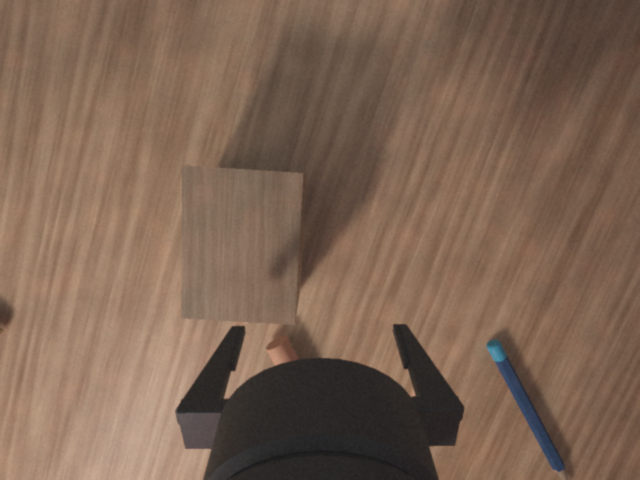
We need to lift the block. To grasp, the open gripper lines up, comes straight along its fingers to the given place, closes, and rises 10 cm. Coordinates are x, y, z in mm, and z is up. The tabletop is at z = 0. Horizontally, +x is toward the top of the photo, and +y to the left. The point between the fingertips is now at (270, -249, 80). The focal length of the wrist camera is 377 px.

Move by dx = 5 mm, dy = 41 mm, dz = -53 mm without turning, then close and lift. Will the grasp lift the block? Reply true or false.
true

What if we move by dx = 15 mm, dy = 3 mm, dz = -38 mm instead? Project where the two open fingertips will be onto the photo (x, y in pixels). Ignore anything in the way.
(251, 276) and (374, 275)

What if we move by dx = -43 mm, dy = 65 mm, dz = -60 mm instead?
(164, 354) and (272, 353)
